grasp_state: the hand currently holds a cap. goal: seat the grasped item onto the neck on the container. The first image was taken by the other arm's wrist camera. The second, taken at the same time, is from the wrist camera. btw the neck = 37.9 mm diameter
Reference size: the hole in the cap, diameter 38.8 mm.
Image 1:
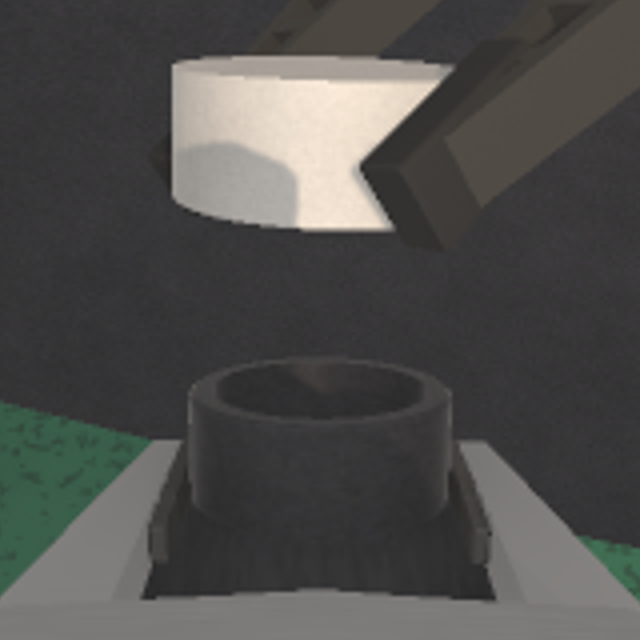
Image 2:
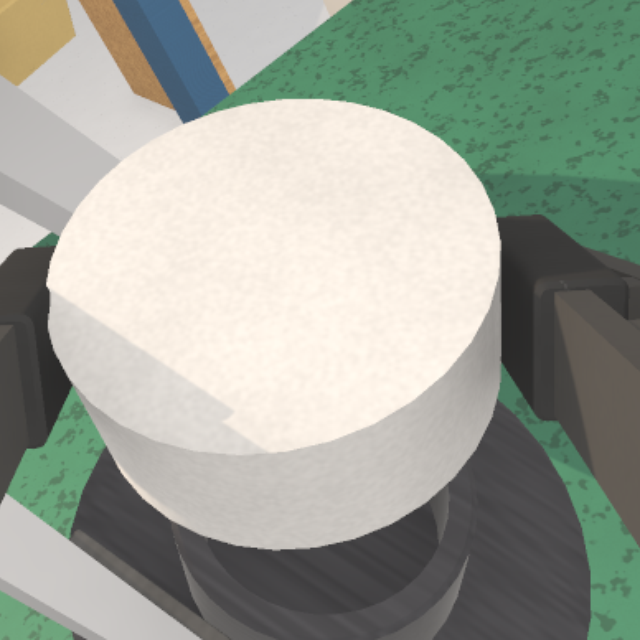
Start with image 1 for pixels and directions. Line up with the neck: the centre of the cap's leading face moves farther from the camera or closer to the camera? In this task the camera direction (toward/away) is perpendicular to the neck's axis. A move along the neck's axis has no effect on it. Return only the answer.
farther
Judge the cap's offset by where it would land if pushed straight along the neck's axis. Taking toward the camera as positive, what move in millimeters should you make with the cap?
-3 mm
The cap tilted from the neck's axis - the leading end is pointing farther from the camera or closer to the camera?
farther
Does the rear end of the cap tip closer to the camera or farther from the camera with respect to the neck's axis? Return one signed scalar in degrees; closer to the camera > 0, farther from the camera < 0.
+8
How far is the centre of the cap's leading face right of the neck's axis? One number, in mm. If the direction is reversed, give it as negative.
+1
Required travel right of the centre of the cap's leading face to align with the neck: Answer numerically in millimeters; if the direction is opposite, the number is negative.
-1
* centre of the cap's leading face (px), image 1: (325, 194)
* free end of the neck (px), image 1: (320, 387)
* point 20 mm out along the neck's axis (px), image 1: (321, 248)
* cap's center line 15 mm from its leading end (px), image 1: (329, 84)
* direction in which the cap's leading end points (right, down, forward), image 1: [-0.03, 0.93, 0.36]
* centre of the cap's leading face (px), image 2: (292, 360)
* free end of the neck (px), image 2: (320, 487)
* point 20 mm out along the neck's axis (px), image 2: (319, 407)
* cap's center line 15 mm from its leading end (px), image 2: (268, 268)
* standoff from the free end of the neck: 28 mm
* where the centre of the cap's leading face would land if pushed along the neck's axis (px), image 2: (298, 478)
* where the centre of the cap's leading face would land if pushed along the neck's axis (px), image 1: (324, 392)
